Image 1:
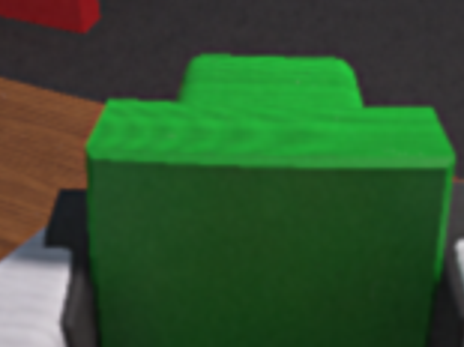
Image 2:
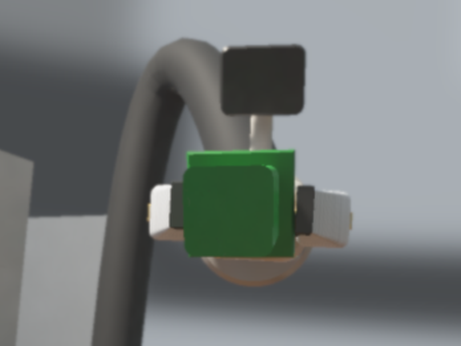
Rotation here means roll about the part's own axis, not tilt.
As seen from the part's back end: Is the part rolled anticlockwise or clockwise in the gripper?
clockwise
